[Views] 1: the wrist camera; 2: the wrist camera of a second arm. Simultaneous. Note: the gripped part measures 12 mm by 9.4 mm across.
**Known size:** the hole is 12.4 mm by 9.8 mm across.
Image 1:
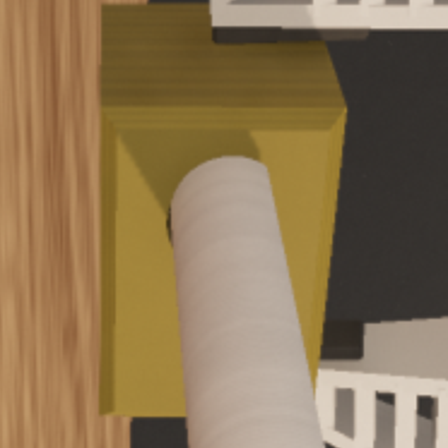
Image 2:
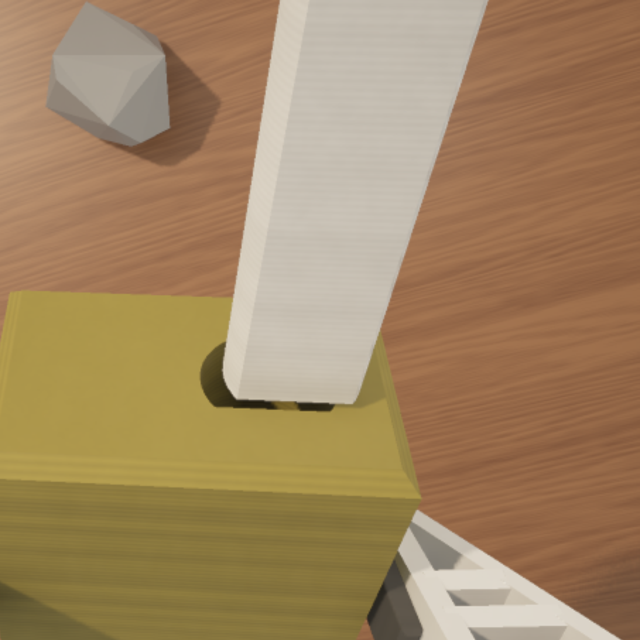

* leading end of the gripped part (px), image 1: (229, 211)
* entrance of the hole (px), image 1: (226, 222)
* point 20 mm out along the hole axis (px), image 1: (240, 319)
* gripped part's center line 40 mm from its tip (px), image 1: (262, 431)
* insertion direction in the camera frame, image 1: [0.01, -0.61, 0.79]
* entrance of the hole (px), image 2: (268, 380)
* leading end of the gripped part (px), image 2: (290, 373)
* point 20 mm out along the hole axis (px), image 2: (310, 186)
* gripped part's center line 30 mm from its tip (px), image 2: (372, 34)
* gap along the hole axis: 1 mm
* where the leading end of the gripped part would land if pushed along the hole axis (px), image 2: (288, 382)
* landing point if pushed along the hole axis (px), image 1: (228, 207)

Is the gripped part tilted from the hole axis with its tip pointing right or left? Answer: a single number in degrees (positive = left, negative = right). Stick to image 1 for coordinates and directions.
0

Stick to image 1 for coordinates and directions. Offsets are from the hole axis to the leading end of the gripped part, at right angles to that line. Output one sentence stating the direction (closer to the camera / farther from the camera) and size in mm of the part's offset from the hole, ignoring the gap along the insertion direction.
The part is 2 mm closer to the camera.

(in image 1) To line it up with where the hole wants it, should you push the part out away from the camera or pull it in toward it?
Push out

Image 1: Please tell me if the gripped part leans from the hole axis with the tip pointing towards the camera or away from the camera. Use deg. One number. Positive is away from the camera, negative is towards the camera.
0
